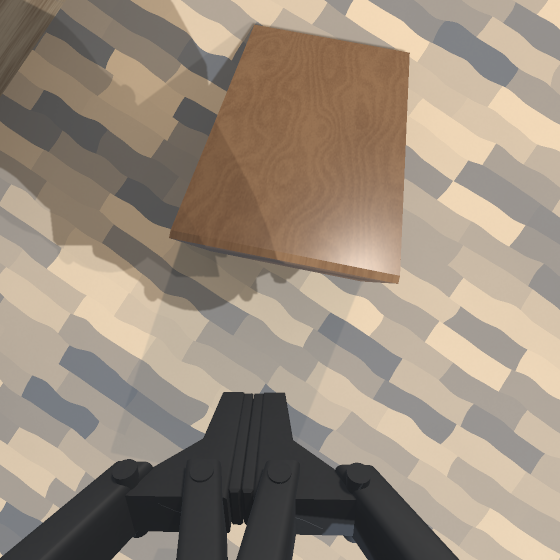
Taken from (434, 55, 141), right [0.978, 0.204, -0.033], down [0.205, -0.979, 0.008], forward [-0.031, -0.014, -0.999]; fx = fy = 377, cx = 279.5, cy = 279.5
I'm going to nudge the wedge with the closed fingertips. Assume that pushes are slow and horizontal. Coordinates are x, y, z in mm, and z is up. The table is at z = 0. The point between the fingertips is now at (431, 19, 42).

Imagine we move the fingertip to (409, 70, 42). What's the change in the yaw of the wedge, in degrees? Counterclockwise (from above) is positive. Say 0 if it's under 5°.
-16

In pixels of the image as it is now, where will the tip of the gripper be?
(213, 202)

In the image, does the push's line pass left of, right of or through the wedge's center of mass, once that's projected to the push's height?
Left of it
